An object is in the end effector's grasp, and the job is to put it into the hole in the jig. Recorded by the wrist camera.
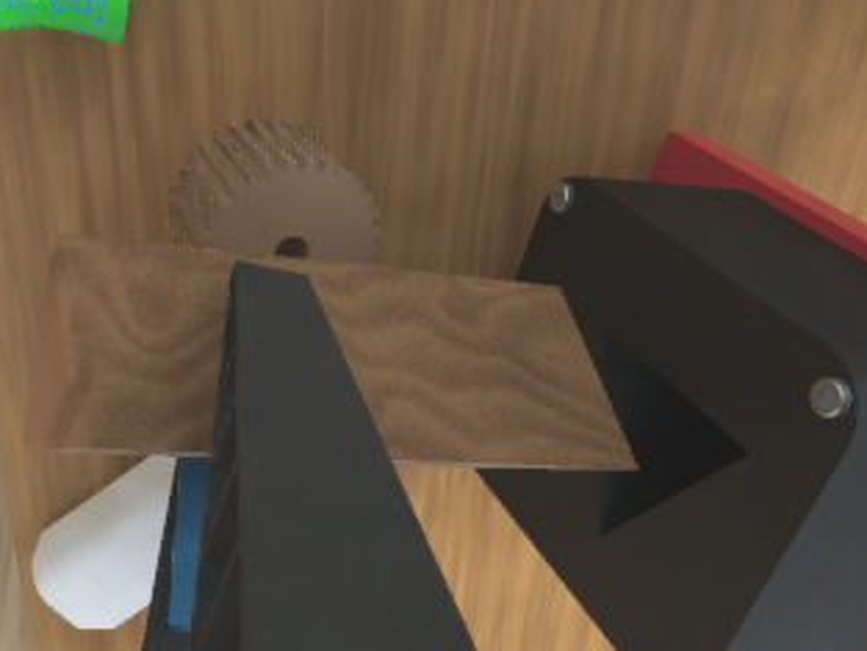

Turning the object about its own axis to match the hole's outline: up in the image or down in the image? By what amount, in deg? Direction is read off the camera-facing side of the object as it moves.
Up, 23°
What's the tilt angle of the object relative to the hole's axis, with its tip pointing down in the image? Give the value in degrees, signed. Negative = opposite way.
+3
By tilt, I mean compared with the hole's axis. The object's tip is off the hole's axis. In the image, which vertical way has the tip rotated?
Down
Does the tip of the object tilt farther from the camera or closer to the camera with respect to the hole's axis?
Farther
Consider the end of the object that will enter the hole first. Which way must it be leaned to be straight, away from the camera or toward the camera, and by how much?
Toward the camera, 2°
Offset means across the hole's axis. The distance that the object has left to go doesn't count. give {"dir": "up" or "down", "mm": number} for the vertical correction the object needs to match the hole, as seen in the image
{"dir": "down", "mm": 5.4}
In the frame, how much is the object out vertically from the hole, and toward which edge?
5.4 mm, toward the top edge
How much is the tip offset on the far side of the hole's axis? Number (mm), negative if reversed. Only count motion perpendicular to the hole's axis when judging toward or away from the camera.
+8.6
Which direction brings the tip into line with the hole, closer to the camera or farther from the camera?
Closer
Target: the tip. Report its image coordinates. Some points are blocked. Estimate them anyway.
(565, 407)
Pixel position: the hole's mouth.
(645, 439)
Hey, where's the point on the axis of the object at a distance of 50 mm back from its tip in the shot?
(305, 391)
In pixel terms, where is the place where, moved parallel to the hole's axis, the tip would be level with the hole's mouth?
(610, 408)
